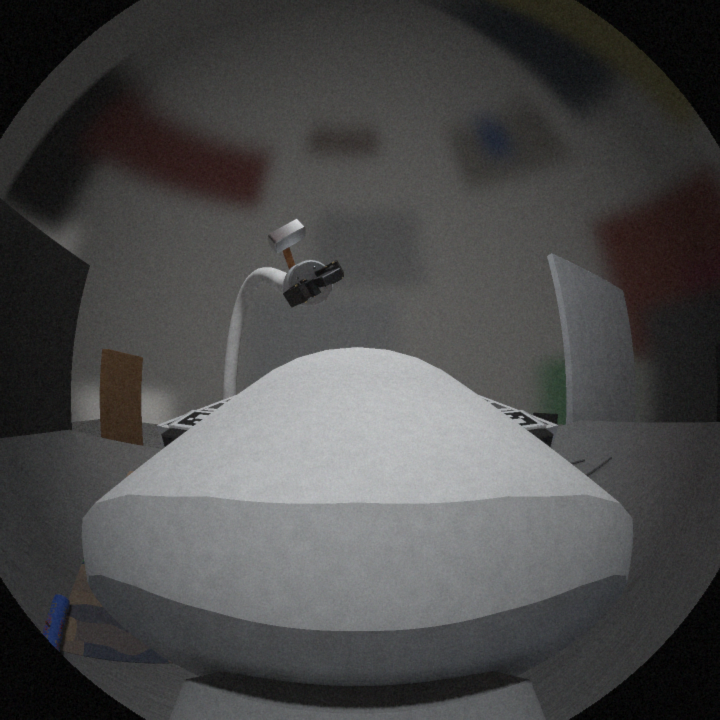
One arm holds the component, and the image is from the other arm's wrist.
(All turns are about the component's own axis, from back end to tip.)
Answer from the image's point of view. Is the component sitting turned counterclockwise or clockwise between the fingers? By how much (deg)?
clockwise, 4°
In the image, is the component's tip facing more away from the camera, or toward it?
toward
